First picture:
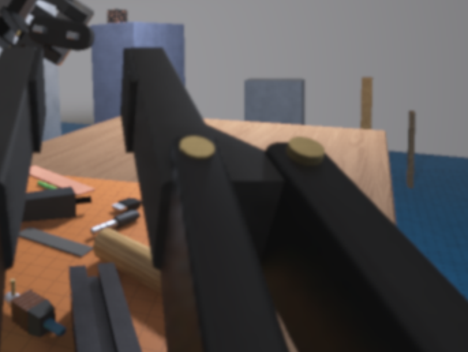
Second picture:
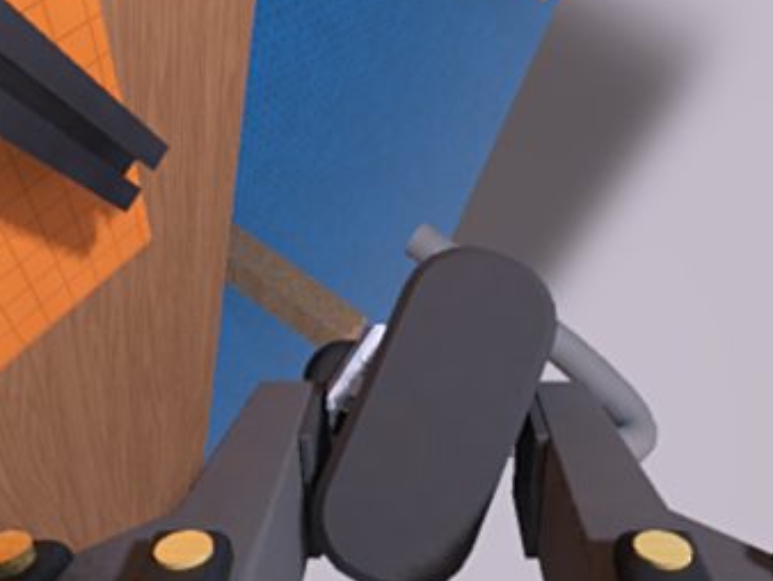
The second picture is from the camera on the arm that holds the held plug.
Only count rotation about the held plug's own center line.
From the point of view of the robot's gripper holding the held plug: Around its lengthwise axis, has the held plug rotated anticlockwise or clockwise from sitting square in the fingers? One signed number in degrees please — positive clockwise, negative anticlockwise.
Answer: 22

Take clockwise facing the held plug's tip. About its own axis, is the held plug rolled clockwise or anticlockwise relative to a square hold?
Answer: Anticlockwise
